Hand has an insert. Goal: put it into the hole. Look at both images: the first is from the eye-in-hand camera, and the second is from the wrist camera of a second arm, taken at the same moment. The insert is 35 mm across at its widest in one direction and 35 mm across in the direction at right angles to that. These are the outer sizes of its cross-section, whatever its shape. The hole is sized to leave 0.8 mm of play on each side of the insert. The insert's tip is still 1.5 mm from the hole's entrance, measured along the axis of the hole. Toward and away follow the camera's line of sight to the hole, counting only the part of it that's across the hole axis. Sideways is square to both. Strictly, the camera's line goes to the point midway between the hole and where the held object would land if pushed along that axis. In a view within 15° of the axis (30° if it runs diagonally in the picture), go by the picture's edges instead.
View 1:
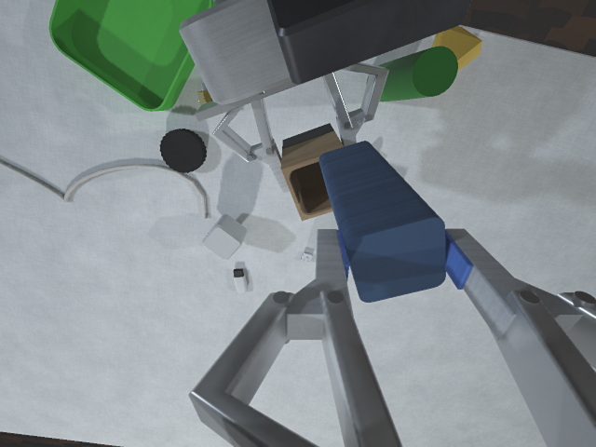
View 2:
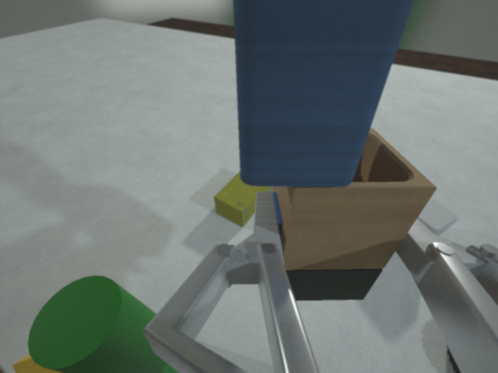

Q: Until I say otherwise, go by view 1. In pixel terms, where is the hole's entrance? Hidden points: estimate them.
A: (321, 187)

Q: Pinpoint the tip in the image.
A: (348, 171)

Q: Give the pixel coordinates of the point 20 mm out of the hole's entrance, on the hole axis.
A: (324, 200)

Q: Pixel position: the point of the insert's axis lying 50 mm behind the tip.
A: (367, 206)

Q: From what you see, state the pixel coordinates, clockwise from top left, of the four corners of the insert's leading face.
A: (317, 155), (370, 138), (377, 186), (329, 200)

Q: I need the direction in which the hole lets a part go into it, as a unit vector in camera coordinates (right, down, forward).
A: [-0.03, -0.53, 0.84]

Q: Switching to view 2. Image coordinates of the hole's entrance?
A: (341, 151)

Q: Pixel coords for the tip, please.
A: (290, 156)

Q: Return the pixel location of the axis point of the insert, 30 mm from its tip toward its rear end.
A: (301, 62)

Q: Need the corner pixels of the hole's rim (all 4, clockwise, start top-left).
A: (287, 131), (368, 131), (418, 179), (304, 180)

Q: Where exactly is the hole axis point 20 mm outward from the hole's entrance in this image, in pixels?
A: (357, 98)

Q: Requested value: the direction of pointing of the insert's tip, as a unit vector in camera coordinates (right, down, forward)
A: [0.01, 0.79, 0.62]

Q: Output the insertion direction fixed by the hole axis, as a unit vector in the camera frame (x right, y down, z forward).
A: [0.00, 0.79, 0.62]

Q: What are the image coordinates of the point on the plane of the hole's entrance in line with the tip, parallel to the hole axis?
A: (290, 160)

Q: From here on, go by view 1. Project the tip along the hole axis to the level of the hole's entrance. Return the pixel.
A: (348, 170)

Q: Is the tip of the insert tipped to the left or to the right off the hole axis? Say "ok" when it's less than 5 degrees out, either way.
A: ok

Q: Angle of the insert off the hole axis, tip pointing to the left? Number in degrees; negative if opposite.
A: 0.6

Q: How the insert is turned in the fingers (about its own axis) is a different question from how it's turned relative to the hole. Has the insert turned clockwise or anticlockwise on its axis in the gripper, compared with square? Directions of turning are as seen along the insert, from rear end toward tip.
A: Anticlockwise

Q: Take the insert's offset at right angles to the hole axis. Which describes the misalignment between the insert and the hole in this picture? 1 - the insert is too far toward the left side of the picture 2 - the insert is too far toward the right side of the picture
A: 2

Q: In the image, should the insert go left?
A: Yes

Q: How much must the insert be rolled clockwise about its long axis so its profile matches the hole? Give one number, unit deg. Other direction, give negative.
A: -2.0

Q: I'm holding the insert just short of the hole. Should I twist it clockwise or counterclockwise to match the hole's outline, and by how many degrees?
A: Counterclockwise, 2.0 degrees.

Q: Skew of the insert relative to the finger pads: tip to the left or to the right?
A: Left

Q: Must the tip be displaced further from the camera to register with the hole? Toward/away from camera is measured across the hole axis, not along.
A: Yes
